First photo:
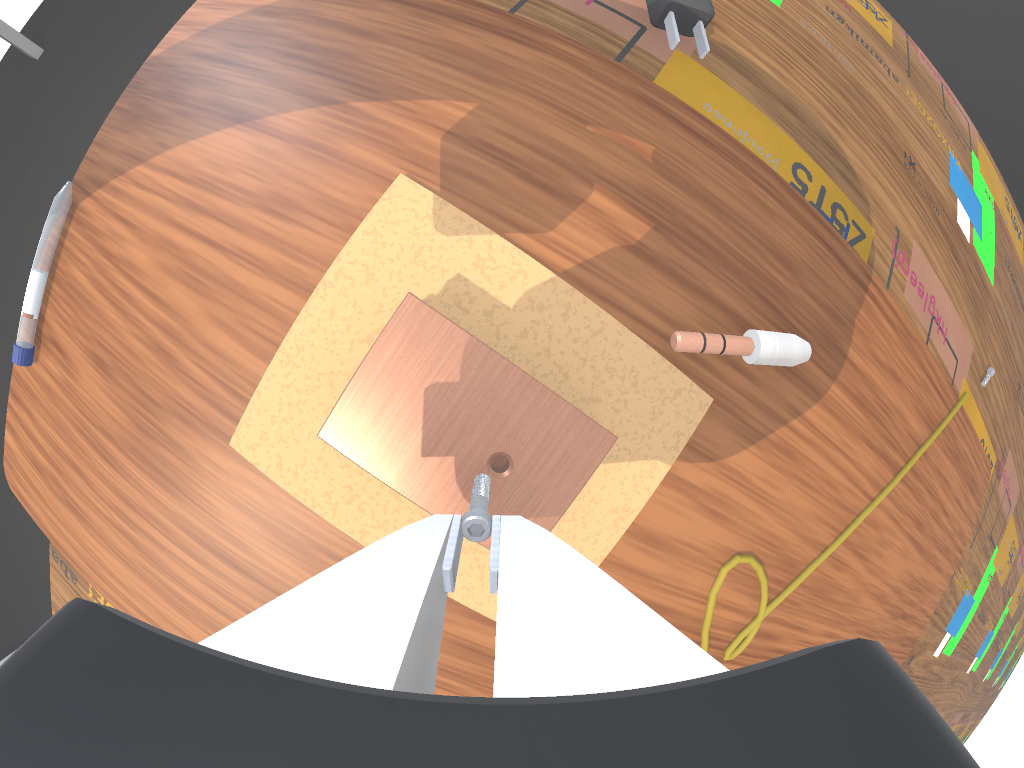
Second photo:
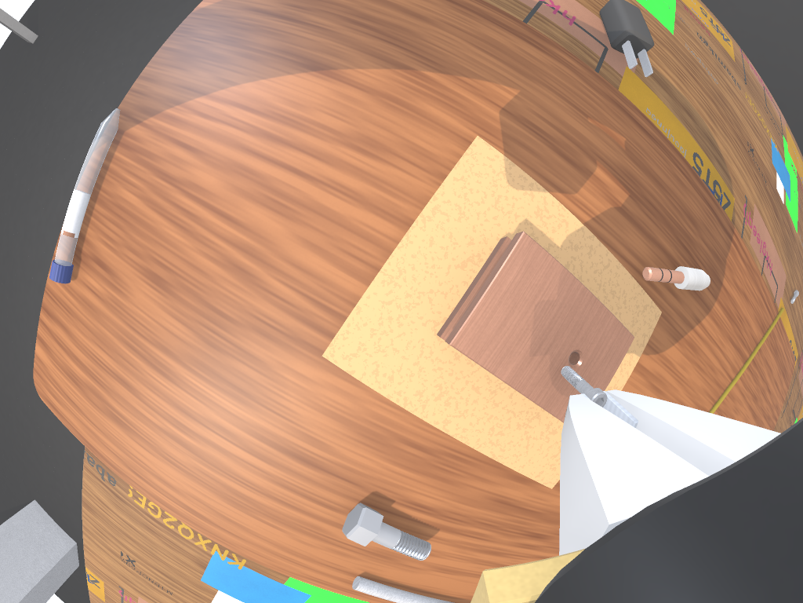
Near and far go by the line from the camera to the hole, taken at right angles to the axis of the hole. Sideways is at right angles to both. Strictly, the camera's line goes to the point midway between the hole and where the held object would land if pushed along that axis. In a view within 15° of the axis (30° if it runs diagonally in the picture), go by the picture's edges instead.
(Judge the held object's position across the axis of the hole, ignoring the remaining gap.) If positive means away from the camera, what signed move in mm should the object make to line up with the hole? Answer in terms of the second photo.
+3 mm
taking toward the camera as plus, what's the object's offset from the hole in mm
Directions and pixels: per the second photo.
+3 mm
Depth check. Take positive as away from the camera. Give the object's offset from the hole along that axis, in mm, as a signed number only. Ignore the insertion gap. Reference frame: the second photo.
-3
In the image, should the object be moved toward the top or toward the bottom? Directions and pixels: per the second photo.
Top
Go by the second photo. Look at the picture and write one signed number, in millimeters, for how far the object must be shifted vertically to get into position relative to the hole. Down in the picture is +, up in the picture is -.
-5 mm
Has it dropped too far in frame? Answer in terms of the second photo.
Yes
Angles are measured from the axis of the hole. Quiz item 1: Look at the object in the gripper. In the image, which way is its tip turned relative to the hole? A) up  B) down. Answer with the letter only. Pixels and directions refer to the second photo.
A
